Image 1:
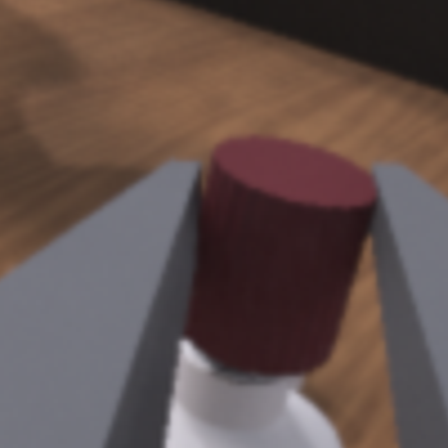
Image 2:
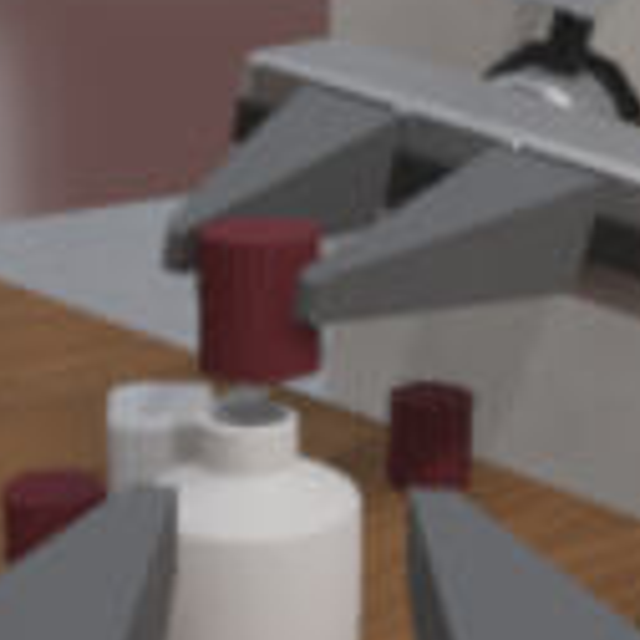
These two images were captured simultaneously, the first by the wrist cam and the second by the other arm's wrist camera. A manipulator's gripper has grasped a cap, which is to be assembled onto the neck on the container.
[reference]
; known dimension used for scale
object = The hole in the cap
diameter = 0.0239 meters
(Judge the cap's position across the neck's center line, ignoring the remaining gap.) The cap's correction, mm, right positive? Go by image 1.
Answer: -1.9 mm
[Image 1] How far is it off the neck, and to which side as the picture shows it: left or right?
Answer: 1.9 mm to the right
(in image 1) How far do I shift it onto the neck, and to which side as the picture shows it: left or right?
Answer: 1.9 mm to the left
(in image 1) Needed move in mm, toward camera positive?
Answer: -8.2 mm
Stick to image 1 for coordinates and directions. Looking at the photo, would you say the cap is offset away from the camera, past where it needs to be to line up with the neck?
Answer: No
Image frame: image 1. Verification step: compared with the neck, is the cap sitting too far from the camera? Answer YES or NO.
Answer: NO
